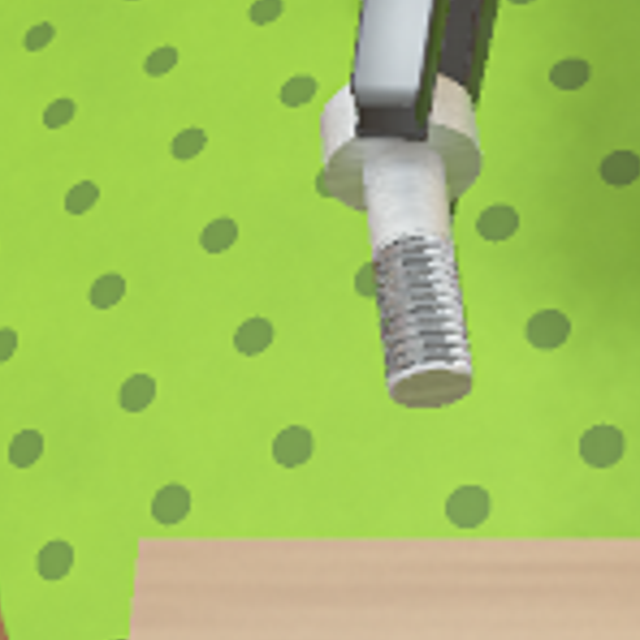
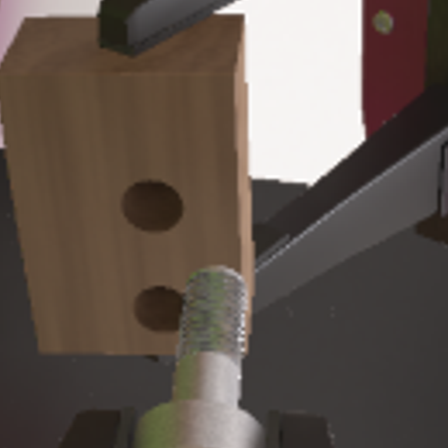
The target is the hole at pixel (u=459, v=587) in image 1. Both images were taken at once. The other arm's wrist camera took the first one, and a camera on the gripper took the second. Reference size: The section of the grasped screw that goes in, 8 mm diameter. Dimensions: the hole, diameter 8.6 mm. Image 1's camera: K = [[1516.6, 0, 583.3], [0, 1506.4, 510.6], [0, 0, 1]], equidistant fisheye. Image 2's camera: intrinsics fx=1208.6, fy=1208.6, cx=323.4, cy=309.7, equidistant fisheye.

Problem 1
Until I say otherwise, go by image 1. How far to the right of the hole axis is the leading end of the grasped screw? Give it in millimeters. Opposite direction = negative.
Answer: -3.2

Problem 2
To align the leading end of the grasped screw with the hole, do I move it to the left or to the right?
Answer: right

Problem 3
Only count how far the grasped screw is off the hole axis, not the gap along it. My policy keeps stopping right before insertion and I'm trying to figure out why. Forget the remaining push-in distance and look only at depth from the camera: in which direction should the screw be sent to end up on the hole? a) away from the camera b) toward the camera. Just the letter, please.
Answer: a

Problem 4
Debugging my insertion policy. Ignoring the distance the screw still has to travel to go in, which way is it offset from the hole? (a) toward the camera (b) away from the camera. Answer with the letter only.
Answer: a

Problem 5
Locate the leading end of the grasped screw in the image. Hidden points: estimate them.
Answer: (431, 389)

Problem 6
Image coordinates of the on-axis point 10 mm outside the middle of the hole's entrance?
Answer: (462, 486)

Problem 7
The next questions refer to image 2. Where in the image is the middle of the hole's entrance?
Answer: (152, 206)

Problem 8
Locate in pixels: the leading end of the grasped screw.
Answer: (216, 286)

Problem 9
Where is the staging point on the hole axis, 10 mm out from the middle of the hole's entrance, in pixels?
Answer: (142, 249)

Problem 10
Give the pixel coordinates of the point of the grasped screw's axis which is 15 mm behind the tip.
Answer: (207, 378)

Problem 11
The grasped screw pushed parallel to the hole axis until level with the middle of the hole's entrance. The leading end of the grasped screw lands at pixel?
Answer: (225, 220)

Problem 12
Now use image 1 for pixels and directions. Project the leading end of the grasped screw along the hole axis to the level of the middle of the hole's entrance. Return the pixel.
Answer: (424, 547)
